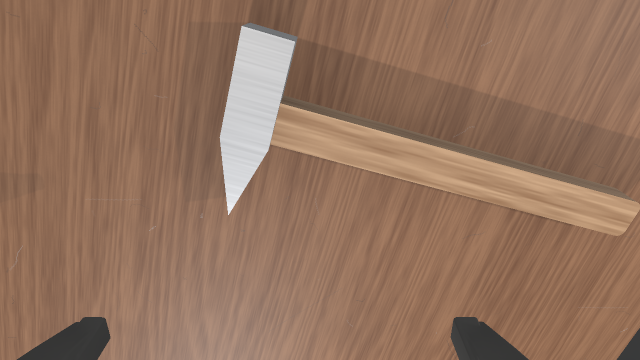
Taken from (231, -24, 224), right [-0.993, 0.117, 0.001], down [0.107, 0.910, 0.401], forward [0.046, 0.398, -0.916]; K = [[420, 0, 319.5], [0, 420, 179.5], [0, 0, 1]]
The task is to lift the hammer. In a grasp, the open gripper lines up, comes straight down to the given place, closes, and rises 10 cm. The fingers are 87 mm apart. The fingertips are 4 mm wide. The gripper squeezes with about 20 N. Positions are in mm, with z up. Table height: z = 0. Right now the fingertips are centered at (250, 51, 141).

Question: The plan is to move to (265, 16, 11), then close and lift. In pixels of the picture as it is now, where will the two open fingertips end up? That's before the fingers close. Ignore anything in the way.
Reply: (175, 90) and (347, 90)

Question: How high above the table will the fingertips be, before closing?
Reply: 11 mm

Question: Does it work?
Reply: Yes

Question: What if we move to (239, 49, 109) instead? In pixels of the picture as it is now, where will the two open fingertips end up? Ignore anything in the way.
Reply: (184, 245) and (455, 245)

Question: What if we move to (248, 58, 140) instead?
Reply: (123, 344) and (454, 344)

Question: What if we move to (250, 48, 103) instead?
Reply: (158, 238) and (418, 238)

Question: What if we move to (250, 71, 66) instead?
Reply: (202, 236) and (401, 236)

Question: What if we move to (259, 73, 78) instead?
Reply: (173, 258) and (383, 258)

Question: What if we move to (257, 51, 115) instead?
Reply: (123, 269) and (402, 269)

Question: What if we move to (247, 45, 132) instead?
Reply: (127, 283) and (450, 282)
